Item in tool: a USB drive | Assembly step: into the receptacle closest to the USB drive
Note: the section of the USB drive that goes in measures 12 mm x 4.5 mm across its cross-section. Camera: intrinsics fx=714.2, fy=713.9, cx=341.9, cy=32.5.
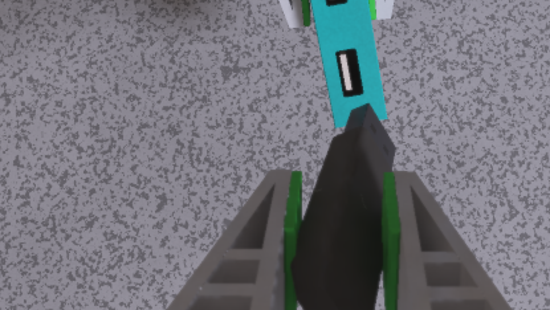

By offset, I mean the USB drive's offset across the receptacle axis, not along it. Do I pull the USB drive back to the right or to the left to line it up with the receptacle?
left
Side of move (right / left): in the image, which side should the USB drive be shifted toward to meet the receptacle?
Left
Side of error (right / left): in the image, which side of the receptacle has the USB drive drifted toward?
Right
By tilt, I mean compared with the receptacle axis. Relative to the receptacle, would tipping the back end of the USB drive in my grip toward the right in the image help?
Yes
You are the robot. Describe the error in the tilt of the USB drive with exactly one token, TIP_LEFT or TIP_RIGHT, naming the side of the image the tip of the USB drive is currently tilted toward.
TIP_RIGHT
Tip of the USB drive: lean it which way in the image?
Left
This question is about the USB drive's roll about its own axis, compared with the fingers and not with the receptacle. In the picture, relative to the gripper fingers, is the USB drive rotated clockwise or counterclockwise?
It's rotated counterclockwise.
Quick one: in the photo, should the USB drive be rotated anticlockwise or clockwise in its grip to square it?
It should be rotated clockwise in its grip.
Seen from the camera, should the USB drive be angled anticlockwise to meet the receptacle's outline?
No
